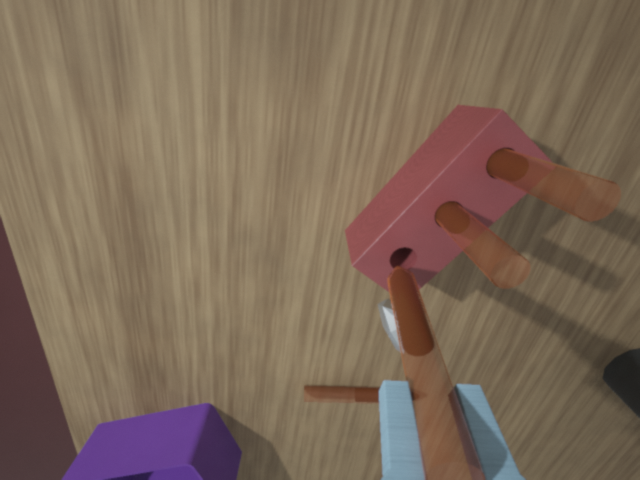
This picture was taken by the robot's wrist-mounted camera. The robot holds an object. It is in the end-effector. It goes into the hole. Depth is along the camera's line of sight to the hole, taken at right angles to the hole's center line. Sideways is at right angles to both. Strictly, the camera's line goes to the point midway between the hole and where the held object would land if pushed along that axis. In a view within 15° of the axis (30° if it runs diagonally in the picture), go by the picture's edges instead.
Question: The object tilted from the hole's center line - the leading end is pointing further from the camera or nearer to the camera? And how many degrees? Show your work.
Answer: If it were straight, the object would be seen about 33° from end-on
It's seen about 29° from end-on
Its tail end leans 33 - 29 = 4° nearer to the camera, so its leading end points further from the camera
Final answer: Further, 4 degrees
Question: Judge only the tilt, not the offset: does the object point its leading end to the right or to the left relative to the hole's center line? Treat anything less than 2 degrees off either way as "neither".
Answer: Right
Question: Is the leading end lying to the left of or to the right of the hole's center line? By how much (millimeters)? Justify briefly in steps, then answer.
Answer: Leading end at (398, 268), hole at (403, 259)
Gap along the axis ≈ 7.9 mm
Pushed straight in, it lands at (395, 262)
Its miss has a component of 8.7 px to the left
Scale that way ≈ 1.7 px/mm
Offset = 8.7 / 1.7 = 5.1 mm
Final answer: Left, 5.1 mm
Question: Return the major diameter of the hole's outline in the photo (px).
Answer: 28 px
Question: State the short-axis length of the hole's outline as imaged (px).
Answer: 23 px
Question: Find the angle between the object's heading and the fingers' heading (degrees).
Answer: 18 degrees
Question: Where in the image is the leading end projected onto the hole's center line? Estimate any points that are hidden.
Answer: (406, 265)
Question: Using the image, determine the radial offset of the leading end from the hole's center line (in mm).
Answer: 5.2 mm
